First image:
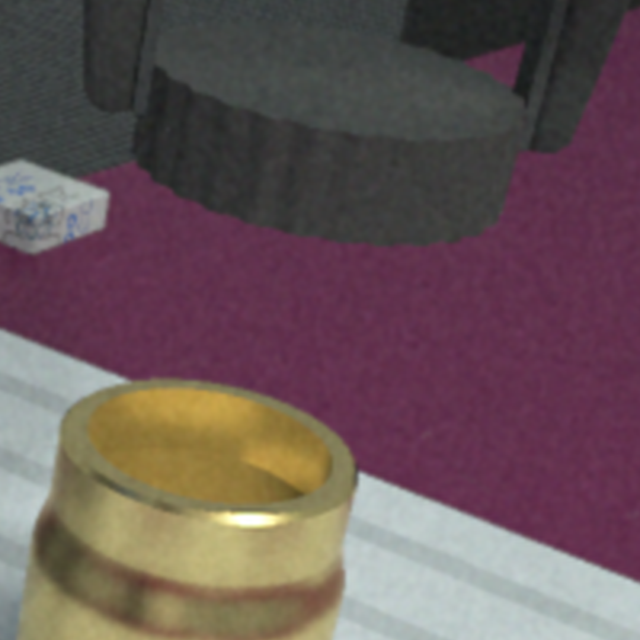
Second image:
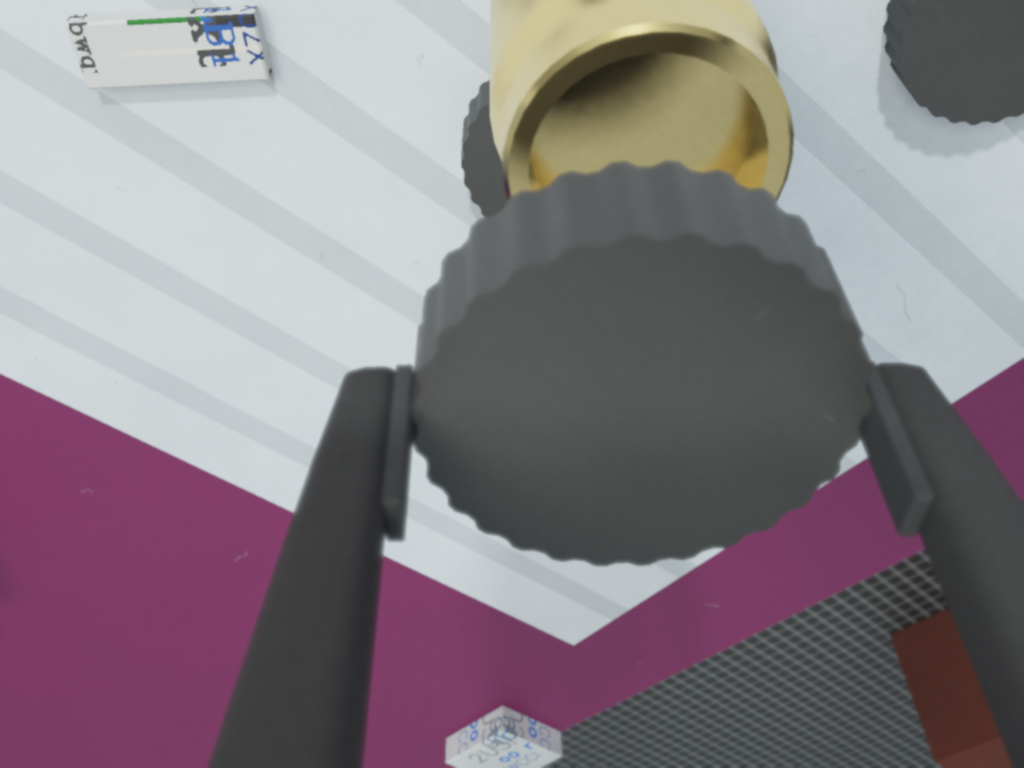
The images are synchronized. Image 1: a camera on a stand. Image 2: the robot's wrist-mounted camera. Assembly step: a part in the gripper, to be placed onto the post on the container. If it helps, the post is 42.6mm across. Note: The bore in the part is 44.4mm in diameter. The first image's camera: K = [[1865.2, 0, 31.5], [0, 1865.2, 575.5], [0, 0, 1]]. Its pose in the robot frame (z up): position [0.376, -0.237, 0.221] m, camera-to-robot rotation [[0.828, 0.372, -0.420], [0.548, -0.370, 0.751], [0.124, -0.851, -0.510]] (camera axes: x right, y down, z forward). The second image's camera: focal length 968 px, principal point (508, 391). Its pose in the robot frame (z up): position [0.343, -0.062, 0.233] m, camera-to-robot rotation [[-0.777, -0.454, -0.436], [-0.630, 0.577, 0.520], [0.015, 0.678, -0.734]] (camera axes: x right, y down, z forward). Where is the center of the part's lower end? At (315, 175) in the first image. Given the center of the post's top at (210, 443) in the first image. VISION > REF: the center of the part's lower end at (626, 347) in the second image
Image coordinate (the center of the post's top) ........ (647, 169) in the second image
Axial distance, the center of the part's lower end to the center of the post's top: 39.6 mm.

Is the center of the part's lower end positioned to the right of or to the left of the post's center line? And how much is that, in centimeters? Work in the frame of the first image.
0.68 cm right
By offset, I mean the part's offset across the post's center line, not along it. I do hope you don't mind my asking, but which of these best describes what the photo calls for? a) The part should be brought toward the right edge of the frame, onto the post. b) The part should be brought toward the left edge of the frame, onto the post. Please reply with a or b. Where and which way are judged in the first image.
b
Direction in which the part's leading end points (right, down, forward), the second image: [-0.01, -0.67, 0.74]
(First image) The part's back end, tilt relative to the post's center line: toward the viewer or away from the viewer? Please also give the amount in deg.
0 deg
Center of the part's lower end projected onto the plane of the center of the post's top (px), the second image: (598, 173)
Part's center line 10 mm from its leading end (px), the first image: (331, 99)
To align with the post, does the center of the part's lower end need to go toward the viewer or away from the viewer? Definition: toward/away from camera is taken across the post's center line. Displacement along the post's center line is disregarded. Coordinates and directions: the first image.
Toward
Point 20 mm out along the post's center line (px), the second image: (666, 246)
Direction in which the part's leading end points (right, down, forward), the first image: [-0.12, 0.85, 0.51]
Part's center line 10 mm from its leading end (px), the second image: (636, 406)
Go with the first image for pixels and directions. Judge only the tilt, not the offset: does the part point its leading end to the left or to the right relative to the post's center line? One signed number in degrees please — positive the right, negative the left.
0
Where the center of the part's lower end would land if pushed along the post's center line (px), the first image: (259, 444)
